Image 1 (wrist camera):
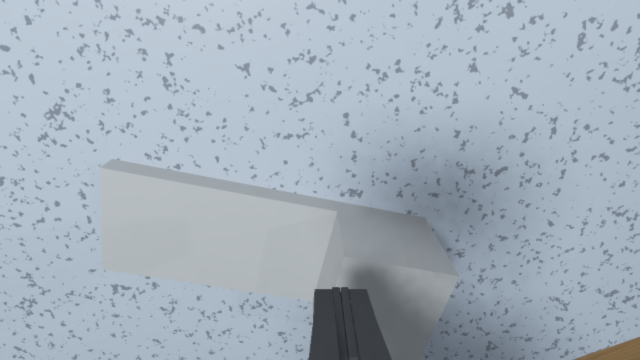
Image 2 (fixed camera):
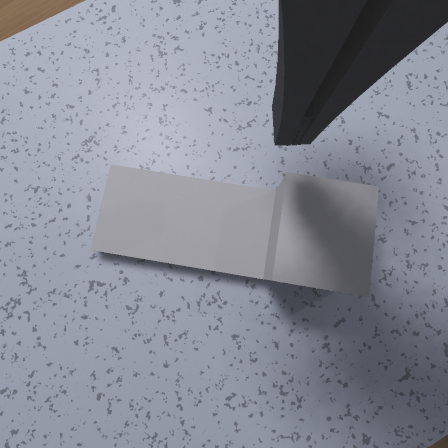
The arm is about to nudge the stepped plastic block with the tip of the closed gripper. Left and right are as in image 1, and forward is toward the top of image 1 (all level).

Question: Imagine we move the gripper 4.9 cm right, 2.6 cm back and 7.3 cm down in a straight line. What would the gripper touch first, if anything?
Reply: The stepped plastic block
